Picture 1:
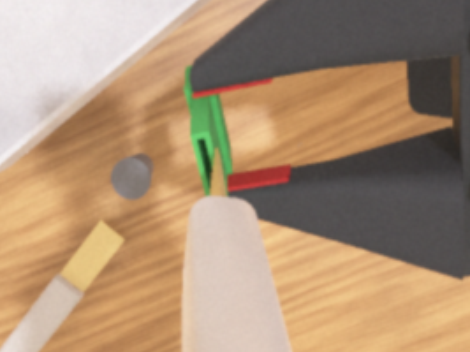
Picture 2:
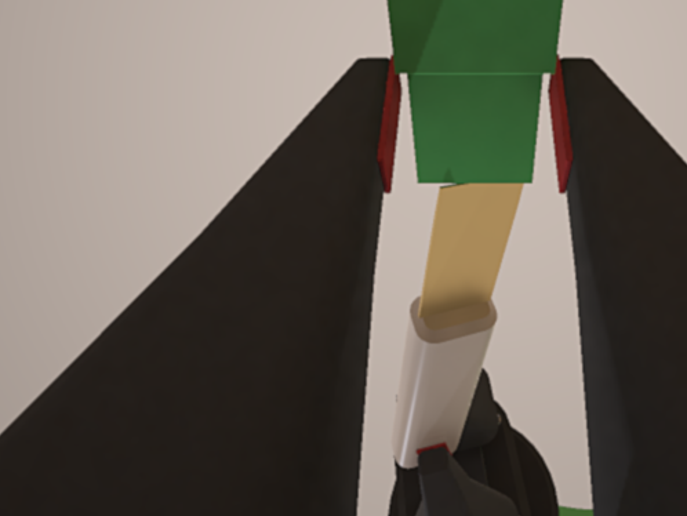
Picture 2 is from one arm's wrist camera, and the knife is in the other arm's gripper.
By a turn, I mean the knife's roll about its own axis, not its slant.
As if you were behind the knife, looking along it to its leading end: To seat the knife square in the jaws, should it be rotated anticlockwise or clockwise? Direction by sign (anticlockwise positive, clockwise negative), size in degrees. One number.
+9

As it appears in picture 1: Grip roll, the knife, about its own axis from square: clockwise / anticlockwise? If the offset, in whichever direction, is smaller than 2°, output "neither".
Clockwise

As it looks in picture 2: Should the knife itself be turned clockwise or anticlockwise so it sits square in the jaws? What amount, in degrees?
Clockwise, 9°

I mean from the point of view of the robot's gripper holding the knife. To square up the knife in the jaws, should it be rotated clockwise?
No
